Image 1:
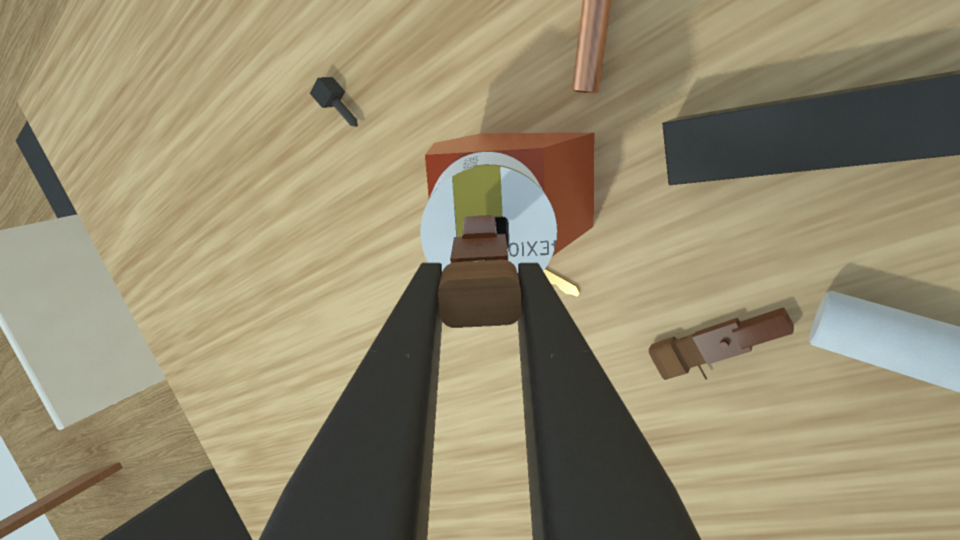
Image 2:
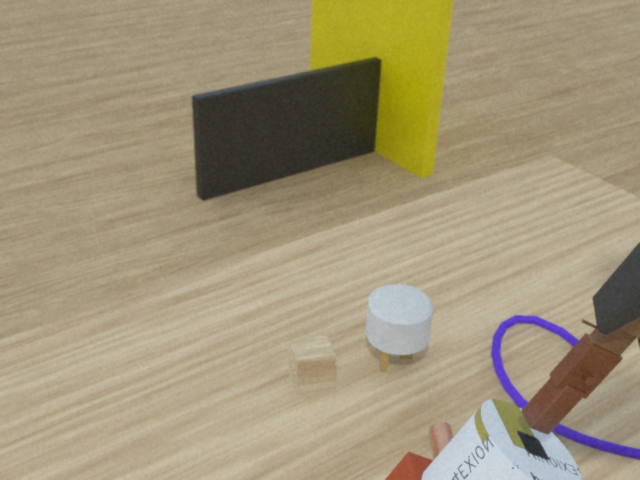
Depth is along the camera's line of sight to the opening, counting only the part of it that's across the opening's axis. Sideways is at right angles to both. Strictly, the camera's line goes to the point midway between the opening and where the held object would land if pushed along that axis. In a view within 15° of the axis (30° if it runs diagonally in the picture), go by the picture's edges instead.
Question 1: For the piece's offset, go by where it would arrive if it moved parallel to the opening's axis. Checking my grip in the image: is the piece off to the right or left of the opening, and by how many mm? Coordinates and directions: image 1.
Left, 4.0 mm
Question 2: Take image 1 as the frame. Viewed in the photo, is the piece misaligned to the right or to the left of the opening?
Left
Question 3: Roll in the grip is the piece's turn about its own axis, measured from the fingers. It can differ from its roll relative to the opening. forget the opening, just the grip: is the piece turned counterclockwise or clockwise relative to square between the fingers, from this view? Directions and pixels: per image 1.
counterclockwise
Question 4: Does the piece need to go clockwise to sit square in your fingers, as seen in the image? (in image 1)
Yes
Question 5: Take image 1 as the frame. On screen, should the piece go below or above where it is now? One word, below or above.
below
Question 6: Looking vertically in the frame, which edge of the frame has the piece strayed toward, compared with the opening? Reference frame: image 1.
The top edge
